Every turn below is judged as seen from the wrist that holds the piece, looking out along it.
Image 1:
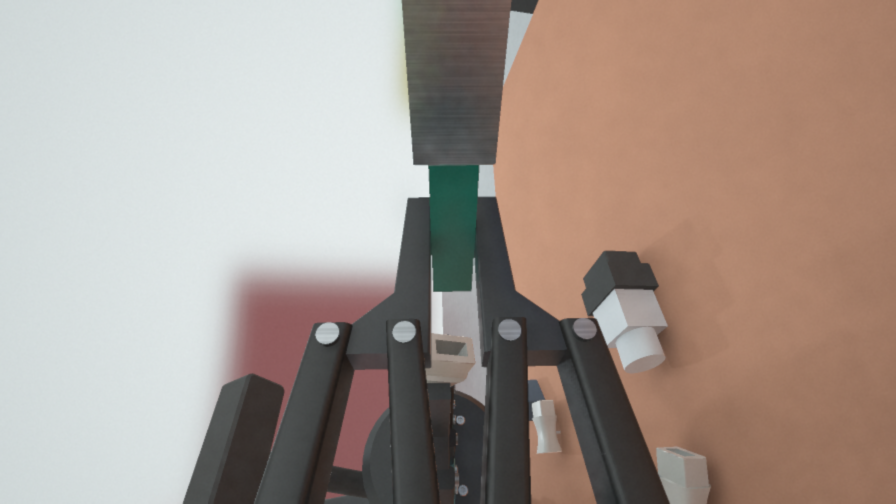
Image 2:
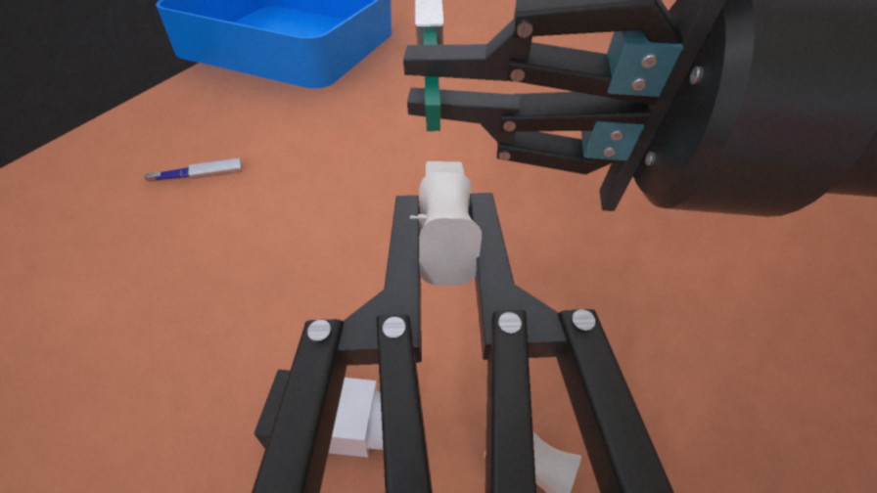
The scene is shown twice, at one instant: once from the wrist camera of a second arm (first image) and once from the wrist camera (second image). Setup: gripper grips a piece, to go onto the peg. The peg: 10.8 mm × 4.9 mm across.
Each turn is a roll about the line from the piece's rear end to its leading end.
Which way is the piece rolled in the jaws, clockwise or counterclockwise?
Clockwise
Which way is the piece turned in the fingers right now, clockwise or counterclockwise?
Clockwise
